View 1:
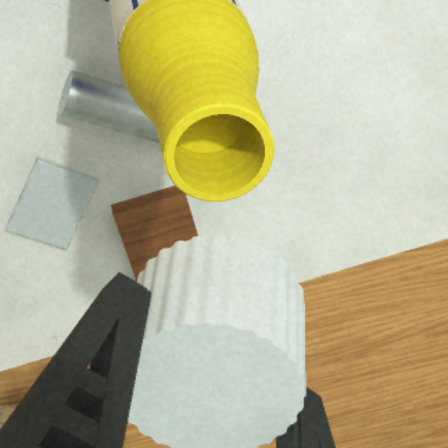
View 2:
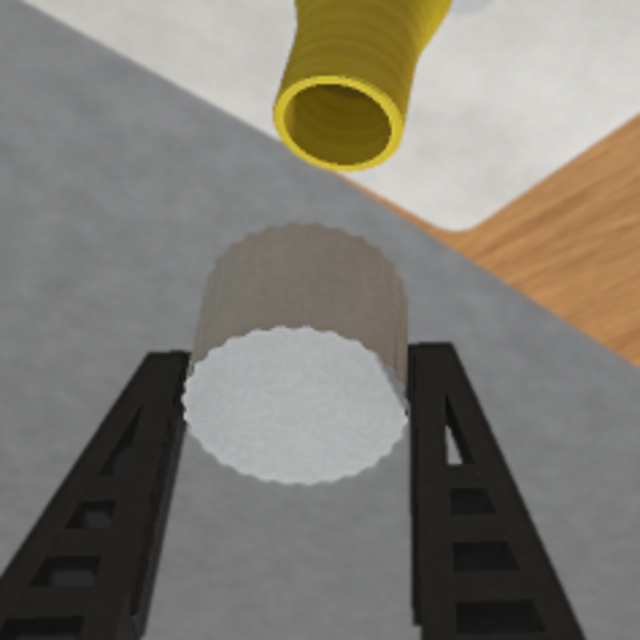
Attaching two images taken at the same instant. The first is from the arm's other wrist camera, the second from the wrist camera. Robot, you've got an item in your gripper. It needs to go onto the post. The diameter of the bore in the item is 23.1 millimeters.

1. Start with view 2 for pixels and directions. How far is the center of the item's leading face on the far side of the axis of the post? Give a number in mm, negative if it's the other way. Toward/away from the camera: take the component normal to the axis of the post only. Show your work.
View 2: leading end at (306, 303), post at (337, 125)
View 1: leading end at (219, 302), post at (220, 155)
Let g be the gap along the axis, d the offset away from view 2's camera, and s the offset to the right in view 2
s ≈ 1.8 mm
In view 2 it looks 24.0 mm out along the axis: 0.69 g + 0.73 d - 0.01 s = 24.0
In view 1 it looks -7.2 mm across the axis (right is positive): 0.93 d - 0.36 s = -7.2
Solving: g = 42.3 mm, d = -7.0 mm
Answer: -7.0

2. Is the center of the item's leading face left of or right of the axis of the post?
Right

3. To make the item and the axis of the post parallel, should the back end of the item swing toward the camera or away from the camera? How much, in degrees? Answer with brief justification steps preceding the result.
If it were straight, the item would be seen about 53° from end-on
It's seen about 41° from end-on
Its back end leans 53 - 41 = 12° toward the camera, so its leading end points away from the camera
Answer: Away, 12°

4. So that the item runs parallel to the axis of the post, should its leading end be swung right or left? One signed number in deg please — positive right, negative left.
5
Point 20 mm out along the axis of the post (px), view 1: (237, 210)
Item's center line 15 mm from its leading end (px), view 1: (213, 370)
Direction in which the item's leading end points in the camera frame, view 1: [-0.03, -0.61, 0.79]
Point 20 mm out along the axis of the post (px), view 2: (315, 213)
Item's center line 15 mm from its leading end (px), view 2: (298, 383)
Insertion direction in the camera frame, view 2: [0.10, -0.74, 0.67]
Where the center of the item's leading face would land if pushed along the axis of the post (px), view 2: (355, 97)
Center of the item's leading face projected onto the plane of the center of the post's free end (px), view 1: (186, 169)
